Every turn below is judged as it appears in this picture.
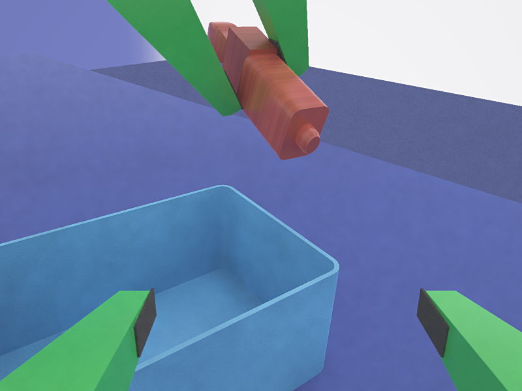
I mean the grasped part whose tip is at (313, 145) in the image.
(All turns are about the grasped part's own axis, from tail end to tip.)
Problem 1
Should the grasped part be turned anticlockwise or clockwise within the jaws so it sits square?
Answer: anticlockwise
